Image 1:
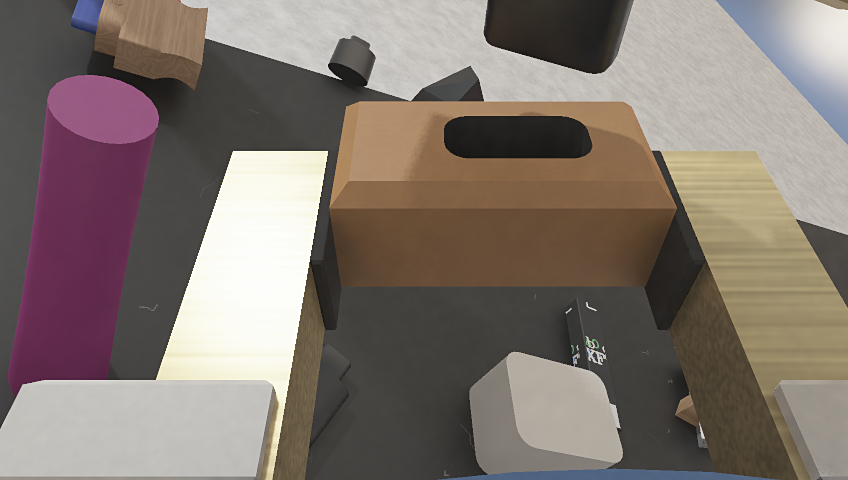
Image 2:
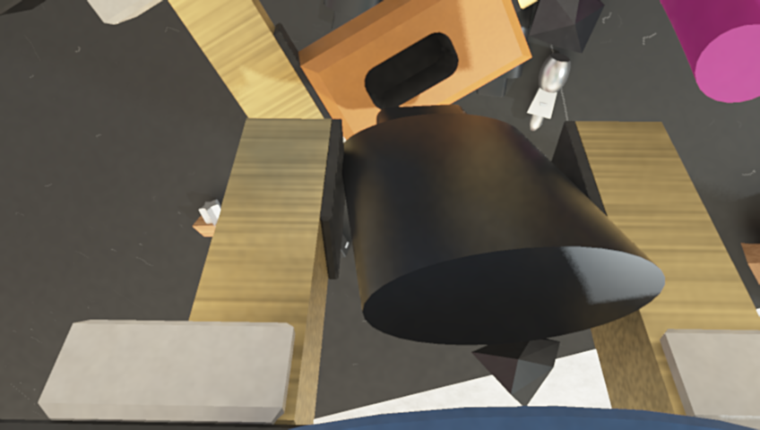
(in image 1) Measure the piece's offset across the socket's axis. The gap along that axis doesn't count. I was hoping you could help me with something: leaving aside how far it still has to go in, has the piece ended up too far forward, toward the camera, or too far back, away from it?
back

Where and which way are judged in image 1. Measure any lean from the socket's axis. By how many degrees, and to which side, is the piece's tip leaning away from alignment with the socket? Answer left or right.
3 degrees, left

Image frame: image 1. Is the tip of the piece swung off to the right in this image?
No.

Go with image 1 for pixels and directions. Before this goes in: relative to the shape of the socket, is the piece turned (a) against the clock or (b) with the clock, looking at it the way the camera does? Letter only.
b

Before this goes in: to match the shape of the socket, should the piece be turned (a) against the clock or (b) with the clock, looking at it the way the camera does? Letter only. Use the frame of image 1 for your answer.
a

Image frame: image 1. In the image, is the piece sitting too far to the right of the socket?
Yes
